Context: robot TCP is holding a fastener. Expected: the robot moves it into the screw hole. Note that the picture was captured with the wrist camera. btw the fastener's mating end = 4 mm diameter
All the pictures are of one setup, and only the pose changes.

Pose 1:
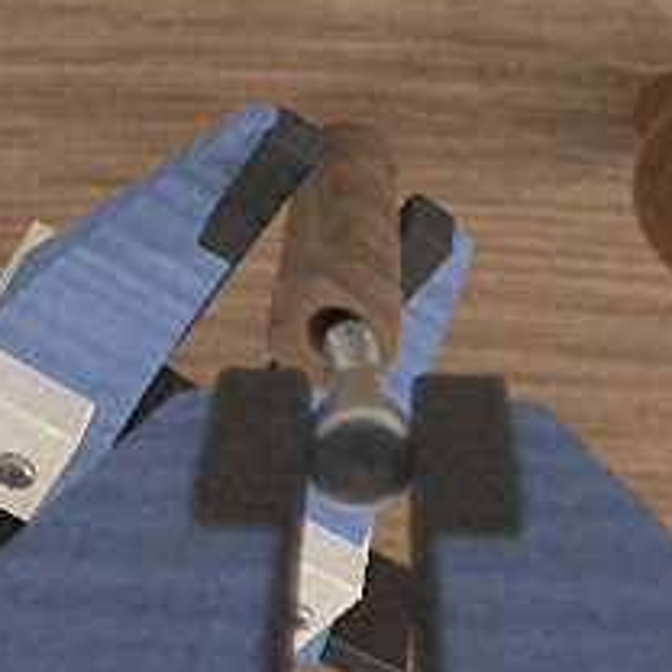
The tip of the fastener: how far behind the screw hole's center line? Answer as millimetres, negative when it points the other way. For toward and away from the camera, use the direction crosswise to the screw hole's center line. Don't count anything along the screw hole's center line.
-1.8

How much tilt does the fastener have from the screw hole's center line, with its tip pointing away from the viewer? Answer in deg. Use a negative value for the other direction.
14

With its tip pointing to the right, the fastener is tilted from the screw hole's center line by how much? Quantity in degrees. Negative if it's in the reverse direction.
-2
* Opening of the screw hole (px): (334, 336)

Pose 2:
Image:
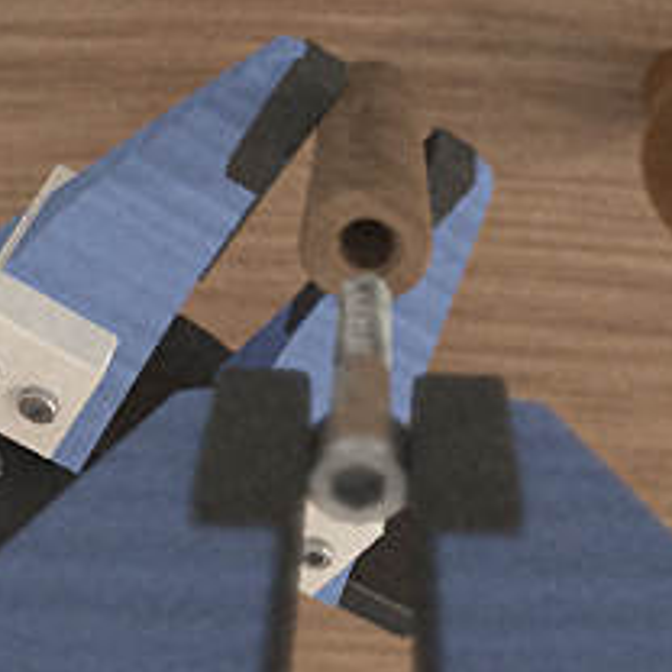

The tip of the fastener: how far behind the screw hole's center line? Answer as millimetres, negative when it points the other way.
0.0

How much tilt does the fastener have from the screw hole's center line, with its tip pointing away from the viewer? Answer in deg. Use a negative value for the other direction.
0

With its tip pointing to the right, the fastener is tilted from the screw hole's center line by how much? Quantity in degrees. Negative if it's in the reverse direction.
0
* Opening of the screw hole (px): (366, 247)

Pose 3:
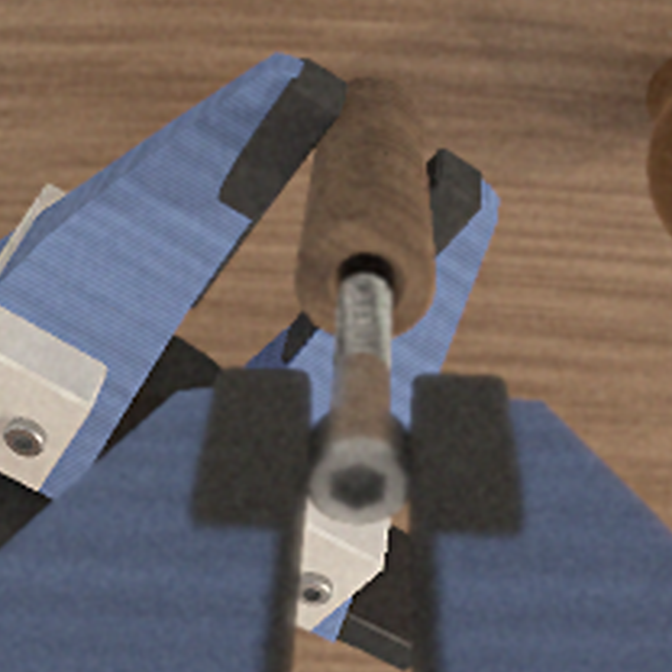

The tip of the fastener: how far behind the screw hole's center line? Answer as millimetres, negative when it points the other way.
-0.2

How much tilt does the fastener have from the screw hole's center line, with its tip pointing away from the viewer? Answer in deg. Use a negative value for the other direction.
0

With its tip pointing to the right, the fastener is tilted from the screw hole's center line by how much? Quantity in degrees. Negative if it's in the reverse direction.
0
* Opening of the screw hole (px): (365, 284)
